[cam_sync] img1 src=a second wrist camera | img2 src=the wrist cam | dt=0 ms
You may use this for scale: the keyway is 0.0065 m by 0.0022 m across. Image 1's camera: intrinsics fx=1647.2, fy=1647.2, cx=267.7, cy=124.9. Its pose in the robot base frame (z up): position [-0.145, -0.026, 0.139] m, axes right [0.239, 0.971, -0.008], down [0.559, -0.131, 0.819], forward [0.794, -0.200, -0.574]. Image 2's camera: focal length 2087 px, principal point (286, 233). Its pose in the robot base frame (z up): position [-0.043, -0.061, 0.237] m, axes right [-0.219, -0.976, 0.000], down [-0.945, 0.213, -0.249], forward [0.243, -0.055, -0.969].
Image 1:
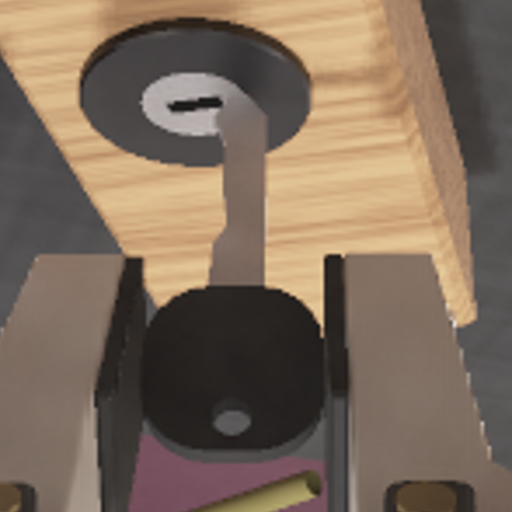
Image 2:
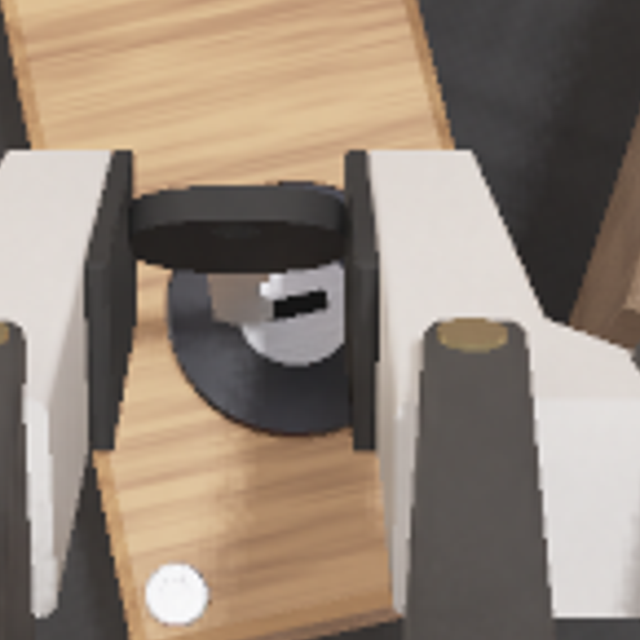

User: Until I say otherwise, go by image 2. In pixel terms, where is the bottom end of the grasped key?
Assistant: (246, 315)

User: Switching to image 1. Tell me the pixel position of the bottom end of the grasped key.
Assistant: (239, 99)

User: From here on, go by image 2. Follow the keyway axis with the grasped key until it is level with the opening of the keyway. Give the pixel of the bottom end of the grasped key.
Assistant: (246, 315)

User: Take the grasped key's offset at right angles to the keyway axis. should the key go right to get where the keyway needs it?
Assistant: yes

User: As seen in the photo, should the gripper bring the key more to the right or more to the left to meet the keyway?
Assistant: It should bring it more to the right.

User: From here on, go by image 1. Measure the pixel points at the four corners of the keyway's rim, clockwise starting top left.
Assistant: (165, 102), (219, 95), (224, 106), (170, 113)

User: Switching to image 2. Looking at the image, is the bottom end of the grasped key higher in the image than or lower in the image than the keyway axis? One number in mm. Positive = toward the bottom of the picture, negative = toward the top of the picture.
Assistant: 1.0

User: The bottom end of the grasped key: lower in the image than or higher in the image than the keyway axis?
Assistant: lower

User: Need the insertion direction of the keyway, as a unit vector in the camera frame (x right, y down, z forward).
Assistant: [0.00, 0.25, 0.97]

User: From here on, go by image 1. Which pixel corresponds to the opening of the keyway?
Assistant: (195, 104)

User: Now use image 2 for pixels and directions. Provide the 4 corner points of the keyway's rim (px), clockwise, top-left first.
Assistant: (263, 302), (324, 288), (329, 309), (267, 323)

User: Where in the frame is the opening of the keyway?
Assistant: (296, 305)

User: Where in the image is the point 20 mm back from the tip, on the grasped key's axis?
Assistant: (241, 269)

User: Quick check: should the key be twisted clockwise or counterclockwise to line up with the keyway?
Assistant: counterclockwise

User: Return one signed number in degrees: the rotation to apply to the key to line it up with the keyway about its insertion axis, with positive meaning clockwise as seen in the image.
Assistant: -13

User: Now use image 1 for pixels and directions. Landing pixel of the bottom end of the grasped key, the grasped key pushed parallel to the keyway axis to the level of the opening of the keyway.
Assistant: (239, 98)

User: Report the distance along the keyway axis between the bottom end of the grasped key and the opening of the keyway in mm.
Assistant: 0.2 mm

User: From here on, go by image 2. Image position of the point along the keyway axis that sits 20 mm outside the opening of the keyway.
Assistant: (297, 259)

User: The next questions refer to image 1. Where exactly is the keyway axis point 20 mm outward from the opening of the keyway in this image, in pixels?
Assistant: (188, 255)

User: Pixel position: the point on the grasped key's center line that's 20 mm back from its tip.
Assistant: (236, 251)
